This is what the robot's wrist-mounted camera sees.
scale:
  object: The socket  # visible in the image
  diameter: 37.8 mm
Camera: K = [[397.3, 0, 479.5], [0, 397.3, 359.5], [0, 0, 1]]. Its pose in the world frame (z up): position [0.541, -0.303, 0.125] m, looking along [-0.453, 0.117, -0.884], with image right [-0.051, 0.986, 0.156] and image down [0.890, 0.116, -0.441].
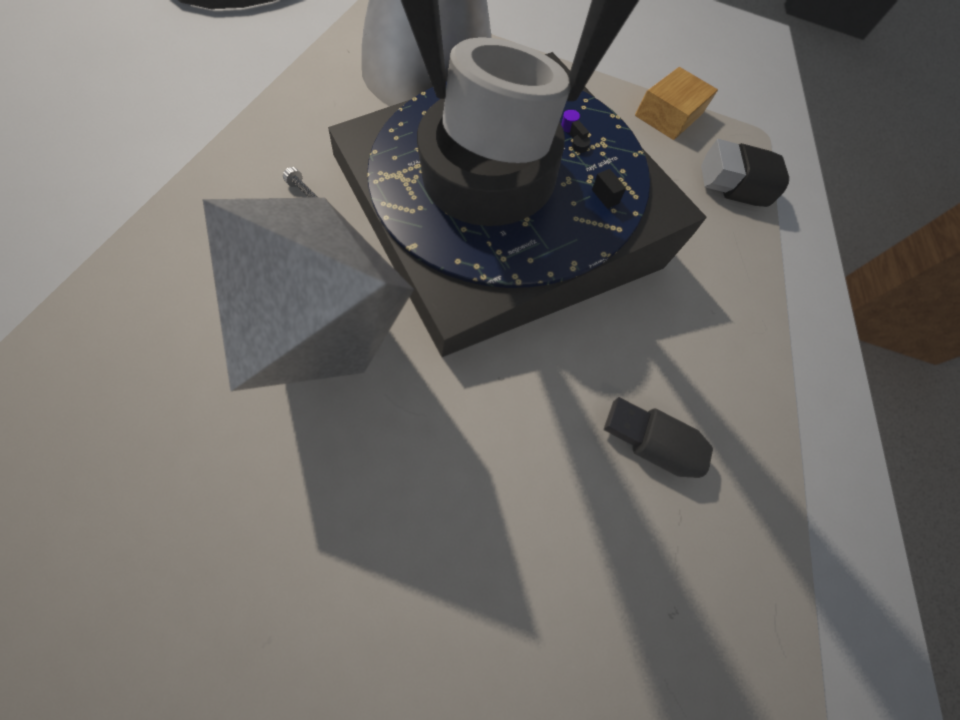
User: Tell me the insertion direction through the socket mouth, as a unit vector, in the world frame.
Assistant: [-0.08, 0.14, -0.99]
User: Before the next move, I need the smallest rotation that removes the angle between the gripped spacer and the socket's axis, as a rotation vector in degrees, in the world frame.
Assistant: [10, 12, 1]
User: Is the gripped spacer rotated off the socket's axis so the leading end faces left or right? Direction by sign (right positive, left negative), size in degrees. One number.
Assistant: -10.2
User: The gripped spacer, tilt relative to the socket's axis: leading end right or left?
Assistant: Left
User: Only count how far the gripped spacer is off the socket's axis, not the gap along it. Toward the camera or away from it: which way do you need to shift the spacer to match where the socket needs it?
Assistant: Away
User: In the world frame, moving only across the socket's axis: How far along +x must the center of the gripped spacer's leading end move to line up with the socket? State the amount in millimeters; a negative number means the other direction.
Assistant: -5.6
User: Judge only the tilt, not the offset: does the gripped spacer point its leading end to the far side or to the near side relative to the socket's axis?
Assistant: Near side
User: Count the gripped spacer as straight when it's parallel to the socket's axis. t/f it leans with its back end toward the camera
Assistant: false
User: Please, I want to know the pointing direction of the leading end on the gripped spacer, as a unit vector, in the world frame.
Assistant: [0.12, -0.04, -0.99]
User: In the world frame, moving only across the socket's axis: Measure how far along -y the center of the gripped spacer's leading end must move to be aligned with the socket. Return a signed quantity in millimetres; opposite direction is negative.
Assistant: 2.3
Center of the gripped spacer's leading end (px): (497,130)
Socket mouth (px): (490,134)
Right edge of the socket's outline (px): (545,136)
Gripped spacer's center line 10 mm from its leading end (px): (505,96)
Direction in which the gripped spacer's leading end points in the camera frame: [-0.20, 0.54, 0.82]
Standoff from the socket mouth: 6.0 mm
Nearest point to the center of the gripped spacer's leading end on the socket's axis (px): (491,117)
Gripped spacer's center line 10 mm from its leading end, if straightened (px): (499,99)
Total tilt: 15.5°
